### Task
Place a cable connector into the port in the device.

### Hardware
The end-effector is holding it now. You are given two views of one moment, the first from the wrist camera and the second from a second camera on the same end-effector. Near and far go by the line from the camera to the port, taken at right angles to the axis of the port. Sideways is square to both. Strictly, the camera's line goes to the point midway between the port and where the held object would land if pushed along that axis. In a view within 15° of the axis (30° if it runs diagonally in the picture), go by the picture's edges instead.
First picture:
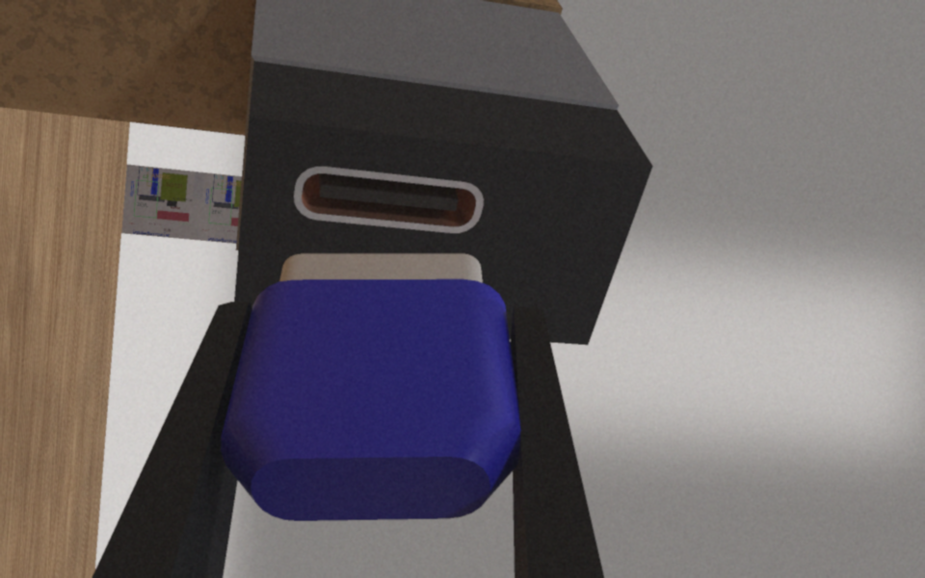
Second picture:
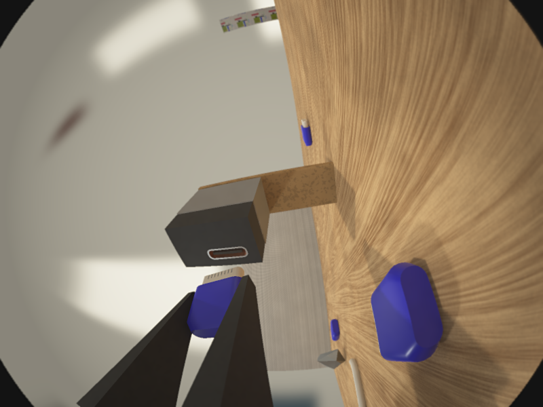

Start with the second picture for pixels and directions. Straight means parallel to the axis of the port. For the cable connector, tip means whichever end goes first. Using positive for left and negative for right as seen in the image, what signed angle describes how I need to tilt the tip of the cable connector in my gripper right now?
-5°
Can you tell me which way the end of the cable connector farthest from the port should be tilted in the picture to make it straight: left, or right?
Left
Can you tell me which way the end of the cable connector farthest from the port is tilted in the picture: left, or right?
Right
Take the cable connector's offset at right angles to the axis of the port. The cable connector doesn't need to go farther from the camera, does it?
Yes, it does.
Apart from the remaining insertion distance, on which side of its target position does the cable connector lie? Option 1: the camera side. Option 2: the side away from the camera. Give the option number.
1
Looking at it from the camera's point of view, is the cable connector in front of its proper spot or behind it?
front
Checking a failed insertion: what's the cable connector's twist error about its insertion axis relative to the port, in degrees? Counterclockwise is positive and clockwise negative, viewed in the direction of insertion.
10°
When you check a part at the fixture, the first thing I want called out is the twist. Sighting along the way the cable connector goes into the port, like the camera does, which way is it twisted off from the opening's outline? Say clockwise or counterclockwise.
counterclockwise
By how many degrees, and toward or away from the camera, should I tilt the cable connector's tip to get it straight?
3 degrees, toward the camera.
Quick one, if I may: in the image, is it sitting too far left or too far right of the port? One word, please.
right
